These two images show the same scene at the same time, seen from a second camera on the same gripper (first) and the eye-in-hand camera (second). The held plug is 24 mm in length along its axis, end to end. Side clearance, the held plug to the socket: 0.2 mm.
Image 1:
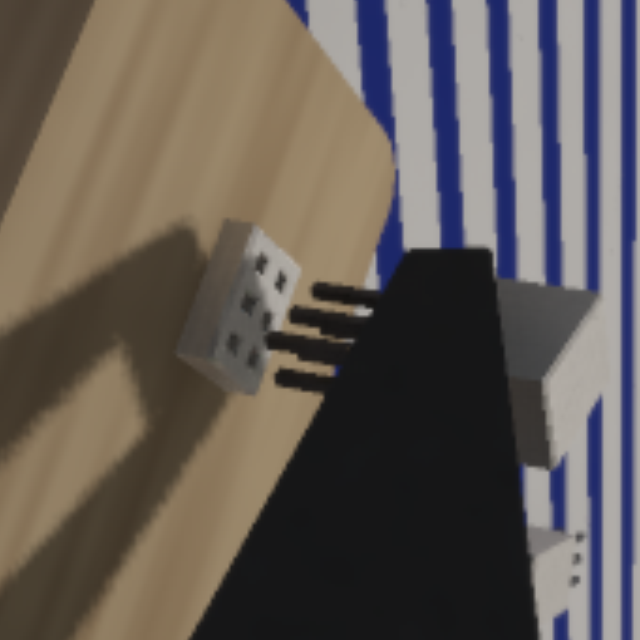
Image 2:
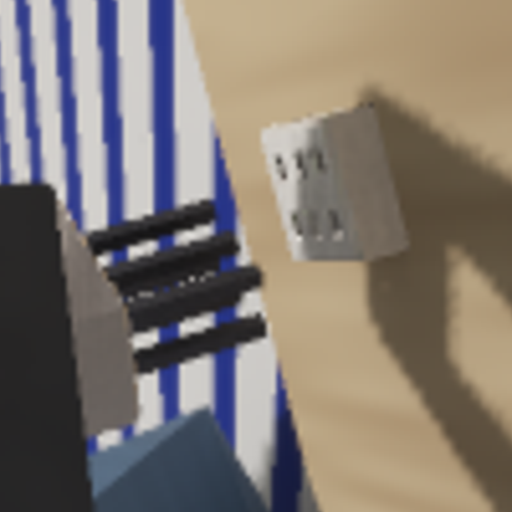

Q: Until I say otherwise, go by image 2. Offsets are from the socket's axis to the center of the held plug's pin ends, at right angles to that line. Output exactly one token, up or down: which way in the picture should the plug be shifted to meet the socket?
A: up
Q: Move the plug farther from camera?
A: Yes
